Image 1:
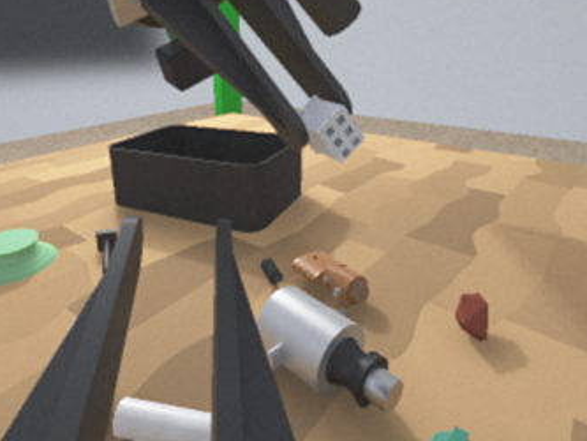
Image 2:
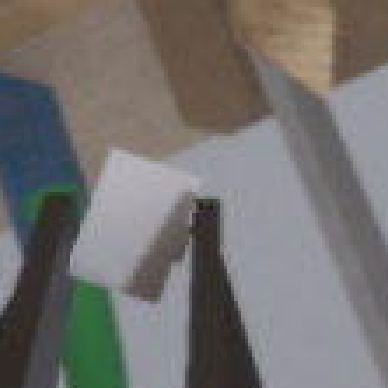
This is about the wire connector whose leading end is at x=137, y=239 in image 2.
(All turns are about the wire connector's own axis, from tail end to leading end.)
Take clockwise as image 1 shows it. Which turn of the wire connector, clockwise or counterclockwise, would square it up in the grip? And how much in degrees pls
Clockwise, 16 degrees

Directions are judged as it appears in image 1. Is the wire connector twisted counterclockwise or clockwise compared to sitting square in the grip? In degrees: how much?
Counterclockwise, 16 degrees
